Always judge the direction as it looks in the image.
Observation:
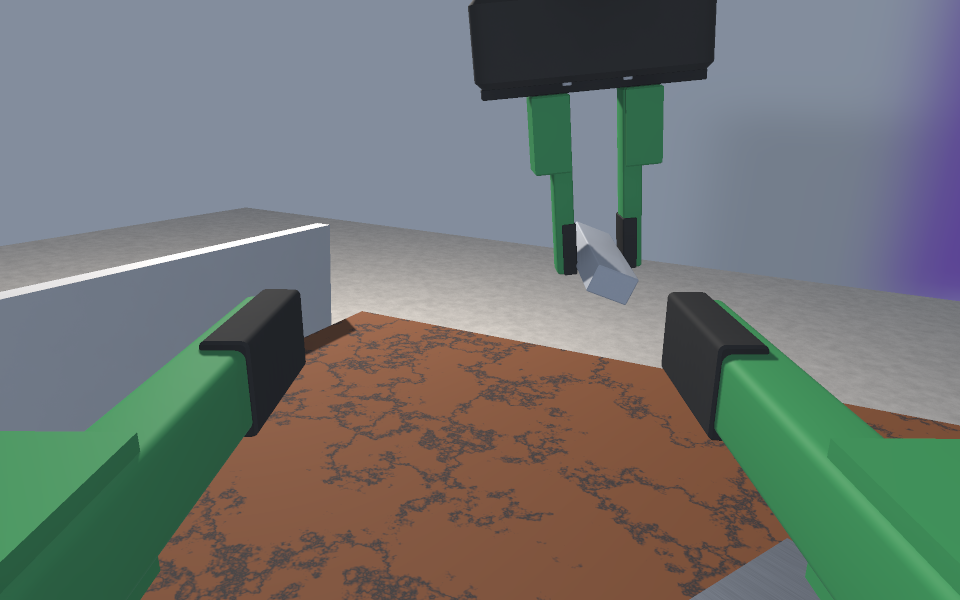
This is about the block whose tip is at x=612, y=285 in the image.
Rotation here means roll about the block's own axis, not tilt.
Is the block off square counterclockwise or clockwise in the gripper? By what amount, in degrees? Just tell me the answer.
Clockwise, 27 degrees
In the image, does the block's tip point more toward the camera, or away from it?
Toward
